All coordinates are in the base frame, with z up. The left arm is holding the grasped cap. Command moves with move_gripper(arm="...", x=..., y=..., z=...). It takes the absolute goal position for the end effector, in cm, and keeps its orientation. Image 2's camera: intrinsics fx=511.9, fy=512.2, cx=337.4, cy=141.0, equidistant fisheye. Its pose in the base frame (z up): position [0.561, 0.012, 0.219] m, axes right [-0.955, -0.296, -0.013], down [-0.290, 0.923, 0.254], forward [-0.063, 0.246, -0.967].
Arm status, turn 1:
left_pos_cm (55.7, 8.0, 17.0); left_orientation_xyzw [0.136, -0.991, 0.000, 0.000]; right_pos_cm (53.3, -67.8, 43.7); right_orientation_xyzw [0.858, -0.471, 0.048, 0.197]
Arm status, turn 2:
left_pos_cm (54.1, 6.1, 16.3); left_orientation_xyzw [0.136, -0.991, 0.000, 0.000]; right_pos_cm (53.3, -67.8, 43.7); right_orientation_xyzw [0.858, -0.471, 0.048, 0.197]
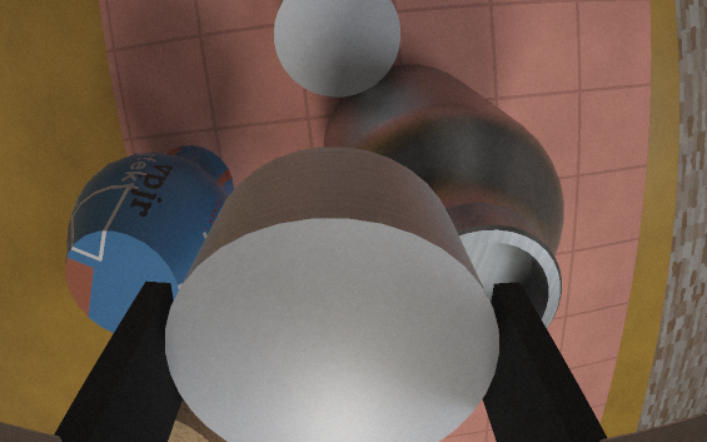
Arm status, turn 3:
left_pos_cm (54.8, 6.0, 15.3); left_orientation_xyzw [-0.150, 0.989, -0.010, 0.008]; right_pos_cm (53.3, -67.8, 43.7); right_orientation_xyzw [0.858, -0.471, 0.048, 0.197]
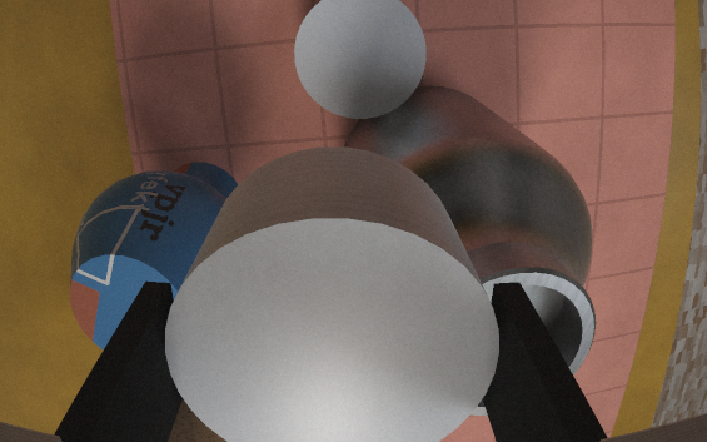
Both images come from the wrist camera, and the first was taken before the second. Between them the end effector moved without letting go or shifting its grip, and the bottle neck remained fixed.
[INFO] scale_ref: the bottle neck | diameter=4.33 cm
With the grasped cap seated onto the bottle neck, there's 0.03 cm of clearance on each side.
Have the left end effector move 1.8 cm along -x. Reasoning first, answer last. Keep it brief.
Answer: Now at (54.8, 6.0, 15.3)
Move by (-1.8, 0.0, 0.0)
x: 54.8 - 1.8 = 53.0
y: 6.0 + 0.0 = 6.0
z: 15.3 + 0.0 = 15.3
So: move_gripper(arm="left", x=53.0, y=6.0, z=15.3)
